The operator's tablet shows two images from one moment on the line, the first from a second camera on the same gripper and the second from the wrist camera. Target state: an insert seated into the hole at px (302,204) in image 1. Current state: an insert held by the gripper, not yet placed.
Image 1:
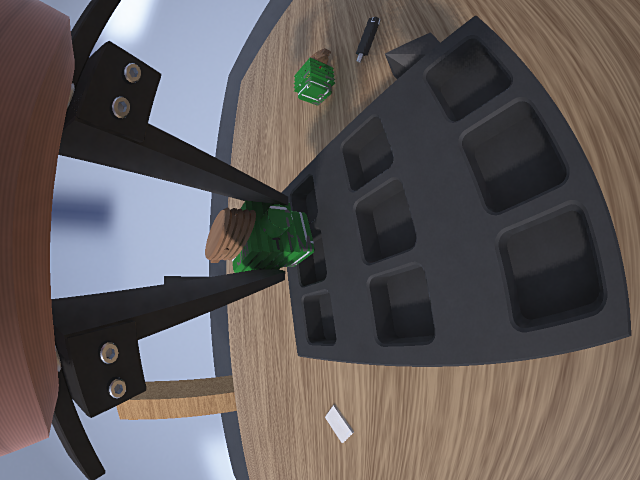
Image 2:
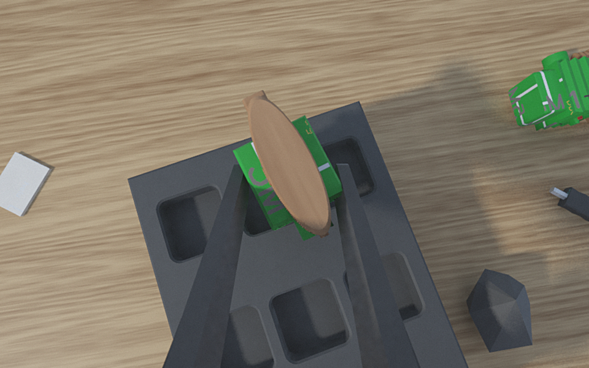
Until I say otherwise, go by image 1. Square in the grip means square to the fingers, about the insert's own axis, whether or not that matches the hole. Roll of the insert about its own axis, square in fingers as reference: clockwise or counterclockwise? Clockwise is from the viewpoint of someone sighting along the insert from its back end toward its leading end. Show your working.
Across its leading end, its midline runs from (296, 222) to (304, 259)
Square in the fingers, that would run from (300, 220) to (299, 260)
So it's rolled about 27° counterclockwise
Answer: Counterclockwise
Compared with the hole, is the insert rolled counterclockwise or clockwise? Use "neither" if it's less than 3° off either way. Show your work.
Across its leading end, its midline runs from (296, 222) to (304, 259)
Matched to the hole, that would run from (297, 221) to (302, 260)
So it's rolled about 7° counterclockwise
Answer: Counterclockwise
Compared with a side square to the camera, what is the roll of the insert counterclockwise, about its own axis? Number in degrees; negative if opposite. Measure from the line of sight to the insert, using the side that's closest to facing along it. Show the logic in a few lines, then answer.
Across its leading end, its midline runs from (296, 222) to (304, 259)
Square to the camera, that would run from (300, 220) to (299, 260)
So it's rolled about 26° counterclockwise
Answer: 26
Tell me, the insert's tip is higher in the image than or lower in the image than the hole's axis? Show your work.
Leading end at (300, 240), hole at (302, 204)
Gap along the axis ≈ 3.5 mm
Pushed straight in, it lands at (305, 240)
Its miss has a component of 36.4 px down in the image
Scale that way ≈ 1.64 px/mm
Offset = 36.4 / 1.64 = 22.2 mm
Answer: Lower
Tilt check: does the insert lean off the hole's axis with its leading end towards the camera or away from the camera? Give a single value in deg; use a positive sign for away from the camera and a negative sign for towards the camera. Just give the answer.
3
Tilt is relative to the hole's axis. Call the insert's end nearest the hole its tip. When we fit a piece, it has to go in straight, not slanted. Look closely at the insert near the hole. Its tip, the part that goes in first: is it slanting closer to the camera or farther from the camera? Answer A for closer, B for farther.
B
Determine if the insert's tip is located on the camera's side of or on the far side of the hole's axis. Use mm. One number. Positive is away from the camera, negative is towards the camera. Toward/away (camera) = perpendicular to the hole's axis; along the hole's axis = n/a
-8.1
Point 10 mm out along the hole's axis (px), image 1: (287, 202)
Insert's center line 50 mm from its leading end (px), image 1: (216, 236)
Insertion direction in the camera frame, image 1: [0.84, 0.06, 0.54]
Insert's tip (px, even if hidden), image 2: (289, 184)
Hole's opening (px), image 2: (337, 172)
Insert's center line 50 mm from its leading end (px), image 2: (288, 164)
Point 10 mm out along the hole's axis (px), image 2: (341, 168)
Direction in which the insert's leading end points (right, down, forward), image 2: [0.00, 0.12, 0.99]
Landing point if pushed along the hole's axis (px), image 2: (289, 185)
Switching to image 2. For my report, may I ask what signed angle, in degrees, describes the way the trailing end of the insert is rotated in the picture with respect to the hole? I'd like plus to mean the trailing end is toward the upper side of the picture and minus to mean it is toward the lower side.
-3°
